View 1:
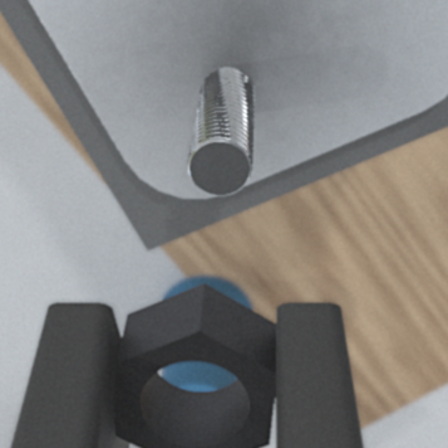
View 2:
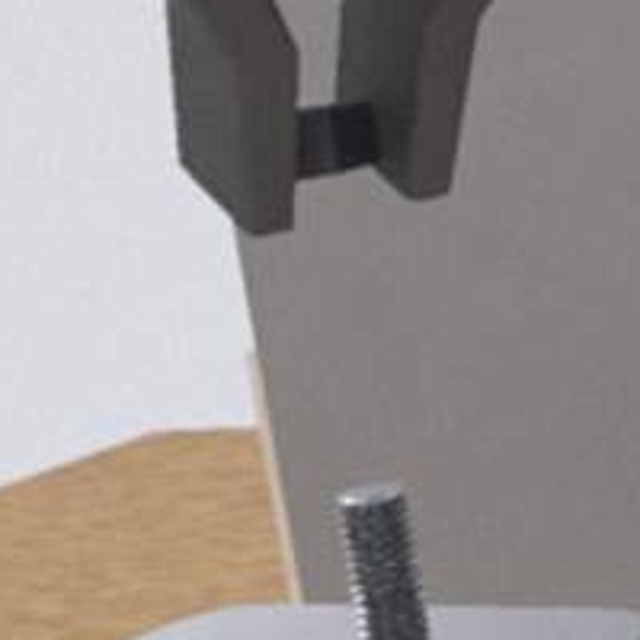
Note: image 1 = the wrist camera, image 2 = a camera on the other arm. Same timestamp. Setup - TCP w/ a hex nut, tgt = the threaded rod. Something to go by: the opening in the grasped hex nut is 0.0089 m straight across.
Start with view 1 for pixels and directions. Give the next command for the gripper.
It's lined up and straight, so guide it straight on.
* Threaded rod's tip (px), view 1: (219, 168)
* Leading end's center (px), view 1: (200, 351)
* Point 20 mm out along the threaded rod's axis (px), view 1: (209, 260)
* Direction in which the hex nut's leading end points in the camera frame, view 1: [0.00, -0.42, 0.91]
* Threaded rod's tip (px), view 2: (369, 491)
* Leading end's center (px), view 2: (313, 174)
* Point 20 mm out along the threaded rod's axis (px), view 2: (337, 309)
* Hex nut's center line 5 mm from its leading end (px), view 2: (304, 127)
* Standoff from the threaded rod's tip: 3.5 cm
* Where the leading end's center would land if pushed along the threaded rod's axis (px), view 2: (370, 491)
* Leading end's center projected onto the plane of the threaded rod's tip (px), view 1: (219, 169)
